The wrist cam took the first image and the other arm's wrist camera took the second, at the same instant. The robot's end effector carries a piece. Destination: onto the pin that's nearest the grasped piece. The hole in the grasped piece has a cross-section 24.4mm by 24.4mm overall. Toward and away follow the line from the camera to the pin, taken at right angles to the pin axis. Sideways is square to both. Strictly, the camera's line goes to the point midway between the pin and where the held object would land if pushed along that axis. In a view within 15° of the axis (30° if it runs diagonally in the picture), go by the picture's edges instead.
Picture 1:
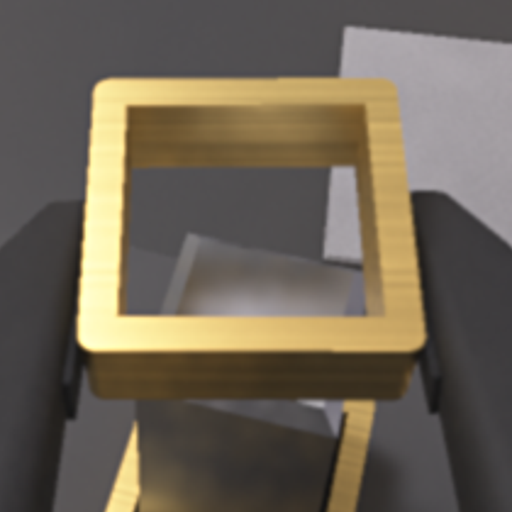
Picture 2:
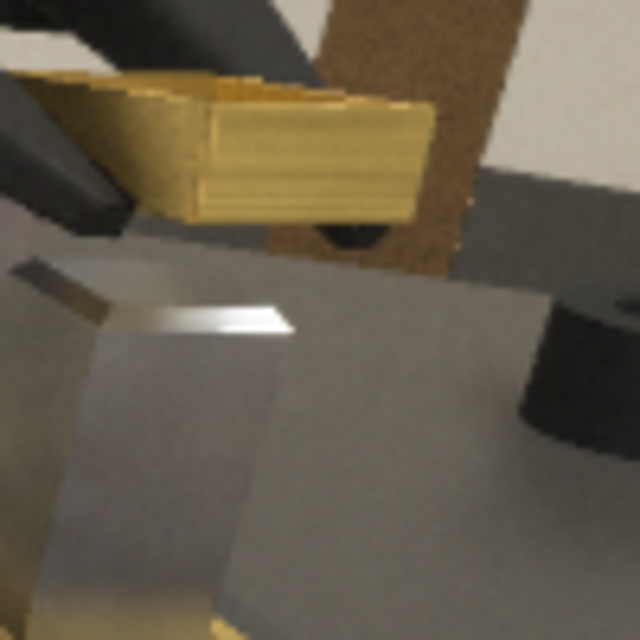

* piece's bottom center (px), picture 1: [244, 263]
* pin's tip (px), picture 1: [258, 318]
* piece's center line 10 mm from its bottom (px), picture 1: [247, 211]
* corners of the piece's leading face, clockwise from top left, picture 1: [103, 143], [382, 142], [409, 402], [88, 400]
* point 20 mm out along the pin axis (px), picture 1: [271, 204]
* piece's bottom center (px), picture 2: [193, 200]
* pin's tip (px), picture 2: [151, 282]
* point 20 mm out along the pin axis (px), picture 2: [199, 89]
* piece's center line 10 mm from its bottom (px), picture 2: [213, 101]
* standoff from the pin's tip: 8.8 mm
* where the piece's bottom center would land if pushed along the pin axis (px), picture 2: [172, 284]
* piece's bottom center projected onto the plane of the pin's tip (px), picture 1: [240, 310]

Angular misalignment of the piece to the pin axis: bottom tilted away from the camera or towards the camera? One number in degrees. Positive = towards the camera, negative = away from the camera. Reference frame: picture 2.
5.3

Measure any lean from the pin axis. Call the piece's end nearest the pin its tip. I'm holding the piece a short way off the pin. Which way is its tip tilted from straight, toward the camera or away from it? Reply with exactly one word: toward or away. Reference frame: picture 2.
toward

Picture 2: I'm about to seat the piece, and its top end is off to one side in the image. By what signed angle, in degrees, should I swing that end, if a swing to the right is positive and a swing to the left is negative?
2.9°

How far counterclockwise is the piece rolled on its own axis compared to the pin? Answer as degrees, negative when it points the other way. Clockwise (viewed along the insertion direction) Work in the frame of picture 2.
14.6

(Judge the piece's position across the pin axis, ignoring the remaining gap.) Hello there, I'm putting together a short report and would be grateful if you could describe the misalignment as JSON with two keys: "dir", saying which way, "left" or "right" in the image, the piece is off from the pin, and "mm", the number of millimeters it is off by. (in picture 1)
{"dir": "left", "mm": 2.1}

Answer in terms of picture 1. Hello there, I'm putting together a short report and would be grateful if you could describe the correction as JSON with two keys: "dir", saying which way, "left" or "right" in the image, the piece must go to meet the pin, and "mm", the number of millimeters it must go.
{"dir": "right", "mm": 2.1}

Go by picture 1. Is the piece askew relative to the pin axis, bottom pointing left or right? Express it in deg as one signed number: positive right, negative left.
1.1

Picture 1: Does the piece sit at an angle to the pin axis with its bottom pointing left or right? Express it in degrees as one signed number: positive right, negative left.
1.1
